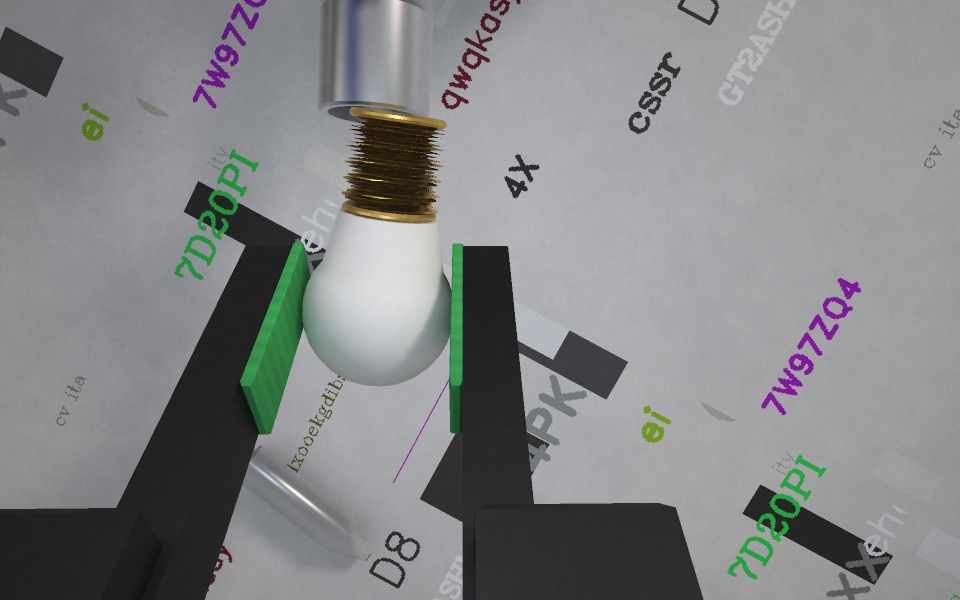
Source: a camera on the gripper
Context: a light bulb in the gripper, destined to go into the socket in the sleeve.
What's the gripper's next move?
Swing the light bulb's rear end 3° right and 9° towards the camera, pivoting on its leading end. Move the light bulb 3.6 mm left and 13.4 mm away from the camera. Then guide it straight in.

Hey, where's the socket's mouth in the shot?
(374, 116)

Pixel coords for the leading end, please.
(399, 114)

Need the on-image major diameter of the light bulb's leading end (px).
98 px

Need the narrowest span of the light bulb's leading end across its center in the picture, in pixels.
3 px

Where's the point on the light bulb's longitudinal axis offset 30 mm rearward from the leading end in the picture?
(379, 319)

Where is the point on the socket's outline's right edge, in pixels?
(419, 120)

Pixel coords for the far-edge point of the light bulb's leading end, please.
(398, 115)

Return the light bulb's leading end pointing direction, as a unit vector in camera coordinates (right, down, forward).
[0.14, -0.96, -0.26]

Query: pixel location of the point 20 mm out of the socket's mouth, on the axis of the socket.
(369, 242)

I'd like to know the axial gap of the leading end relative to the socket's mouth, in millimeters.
1.9 mm

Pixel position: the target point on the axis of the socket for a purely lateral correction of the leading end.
(373, 128)

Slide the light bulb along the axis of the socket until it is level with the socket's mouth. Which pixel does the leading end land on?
(399, 100)
